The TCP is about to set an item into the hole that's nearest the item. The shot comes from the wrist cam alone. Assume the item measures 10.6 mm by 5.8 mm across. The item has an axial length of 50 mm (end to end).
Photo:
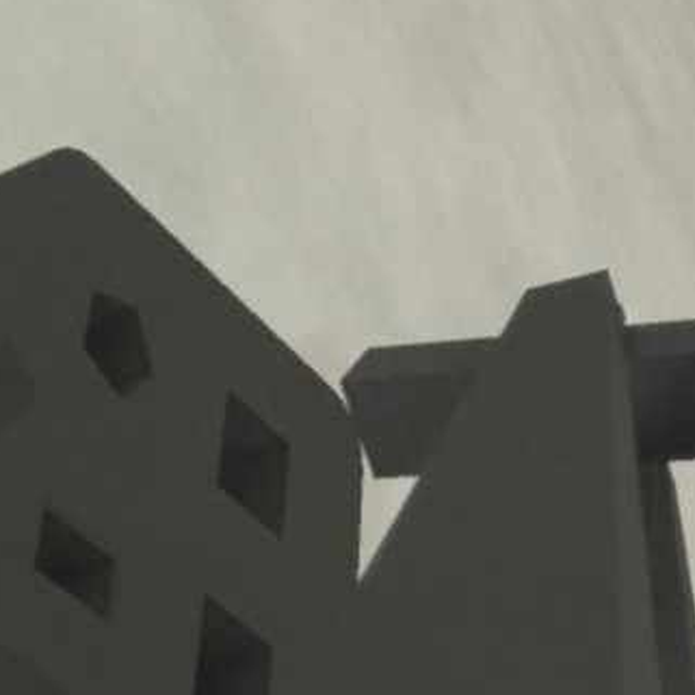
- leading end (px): (370, 412)
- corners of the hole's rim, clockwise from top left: (49, 504), (120, 559), (111, 619), (38, 565)

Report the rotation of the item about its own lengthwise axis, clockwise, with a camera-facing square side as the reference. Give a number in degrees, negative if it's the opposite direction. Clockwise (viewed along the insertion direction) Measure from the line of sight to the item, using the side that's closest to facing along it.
-31
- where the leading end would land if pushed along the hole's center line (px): (78, 525)

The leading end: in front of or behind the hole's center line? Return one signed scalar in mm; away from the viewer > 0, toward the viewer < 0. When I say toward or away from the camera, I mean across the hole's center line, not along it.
1.3

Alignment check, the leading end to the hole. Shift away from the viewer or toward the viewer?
toward

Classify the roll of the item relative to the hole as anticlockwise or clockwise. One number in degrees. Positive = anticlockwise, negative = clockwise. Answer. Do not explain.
-26

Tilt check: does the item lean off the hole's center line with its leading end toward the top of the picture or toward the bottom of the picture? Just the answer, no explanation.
up

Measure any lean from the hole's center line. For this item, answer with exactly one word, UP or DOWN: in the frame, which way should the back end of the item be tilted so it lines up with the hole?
UP
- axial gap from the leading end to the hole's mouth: 33.2 mm
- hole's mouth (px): (80, 562)
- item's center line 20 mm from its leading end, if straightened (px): (557, 341)

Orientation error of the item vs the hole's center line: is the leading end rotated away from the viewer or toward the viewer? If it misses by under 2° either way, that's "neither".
away

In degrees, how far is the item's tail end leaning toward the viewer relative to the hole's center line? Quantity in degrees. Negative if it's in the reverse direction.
8
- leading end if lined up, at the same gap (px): (376, 449)

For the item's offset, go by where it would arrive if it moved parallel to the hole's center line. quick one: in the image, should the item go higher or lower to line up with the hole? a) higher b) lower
b

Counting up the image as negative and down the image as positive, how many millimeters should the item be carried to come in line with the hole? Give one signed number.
+3.3 mm
